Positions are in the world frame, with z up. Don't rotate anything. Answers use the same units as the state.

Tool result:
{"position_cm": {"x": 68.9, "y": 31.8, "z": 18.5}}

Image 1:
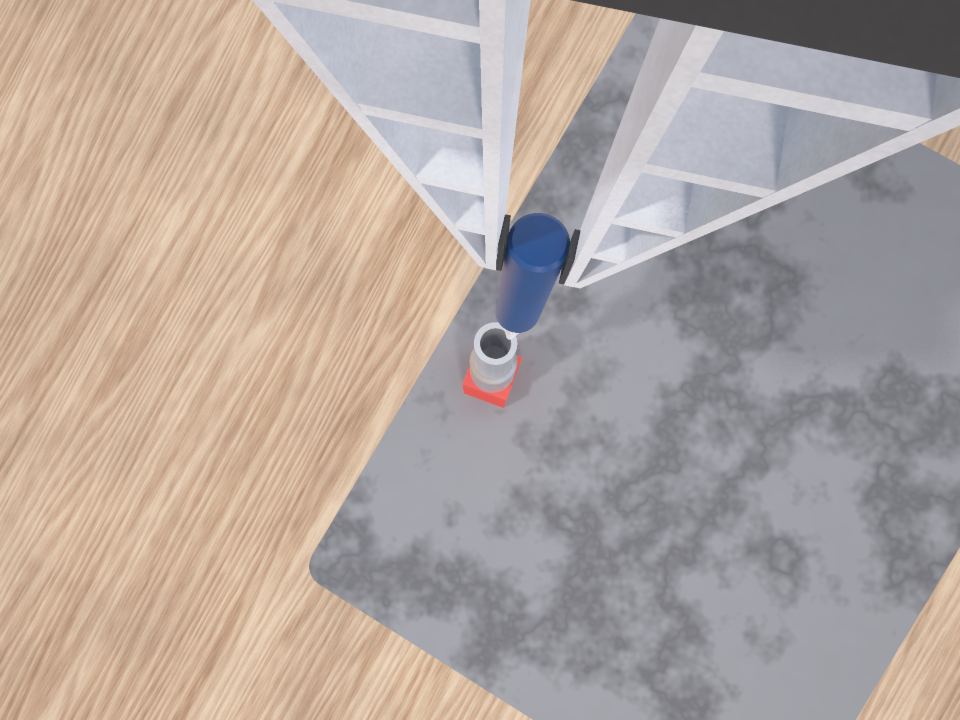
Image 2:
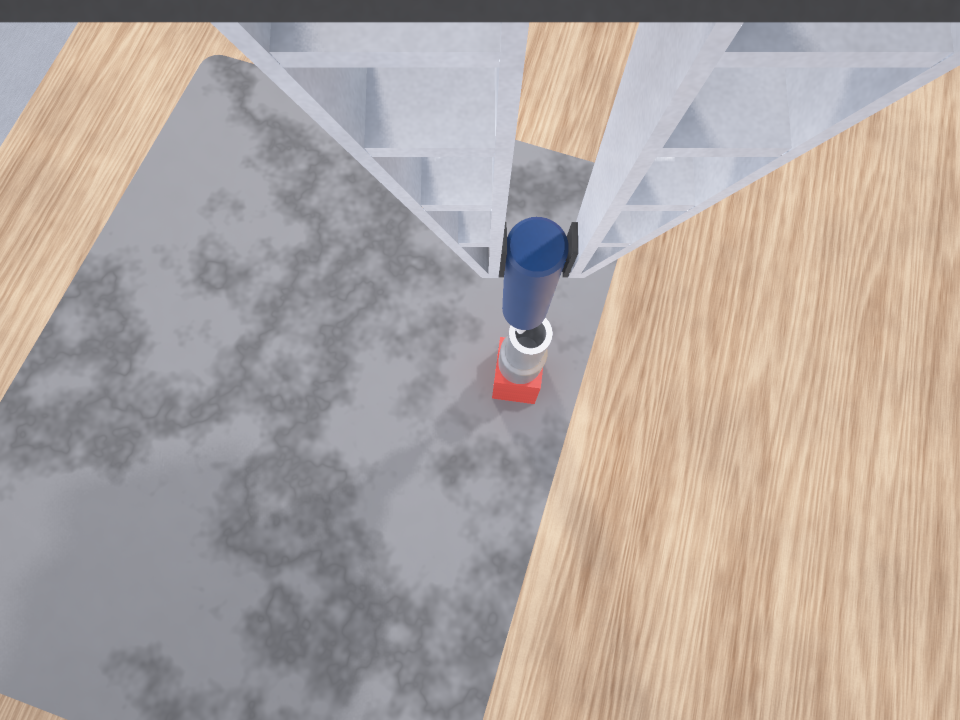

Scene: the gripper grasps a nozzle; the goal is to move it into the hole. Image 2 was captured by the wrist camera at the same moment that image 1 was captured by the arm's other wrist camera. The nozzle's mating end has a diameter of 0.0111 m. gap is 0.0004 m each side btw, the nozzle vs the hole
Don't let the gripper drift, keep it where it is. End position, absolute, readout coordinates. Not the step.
{"x": 68.9, "y": 31.8, "z": 18.5}
